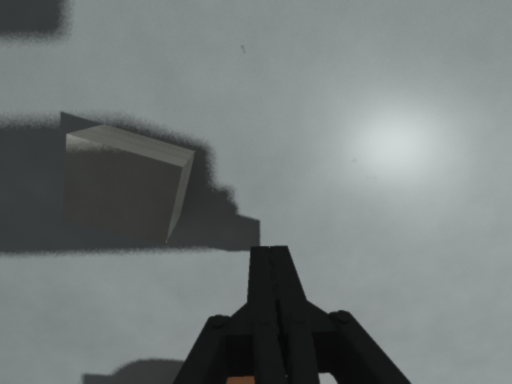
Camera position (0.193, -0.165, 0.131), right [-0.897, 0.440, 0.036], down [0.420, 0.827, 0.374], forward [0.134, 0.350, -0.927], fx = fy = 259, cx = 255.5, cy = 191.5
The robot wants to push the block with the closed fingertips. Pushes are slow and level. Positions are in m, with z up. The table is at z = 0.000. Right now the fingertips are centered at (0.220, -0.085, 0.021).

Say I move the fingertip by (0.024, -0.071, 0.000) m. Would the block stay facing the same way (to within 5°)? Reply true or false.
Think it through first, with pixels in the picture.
The push goes from (268, 262) to (150, 165).
In the picture, it goes mostly left.
The center of mass is at (134, 182). Projected to the push's height, it's at (128, 187).
The push's line passes above the center of mass.
Pushing left, above the center of mass, turns it counterclockwise.
Answer: false

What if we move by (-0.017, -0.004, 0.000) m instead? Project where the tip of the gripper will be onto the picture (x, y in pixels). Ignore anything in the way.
(296, 244)

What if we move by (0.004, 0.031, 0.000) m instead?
(285, 306)

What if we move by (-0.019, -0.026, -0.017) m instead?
(278, 194)
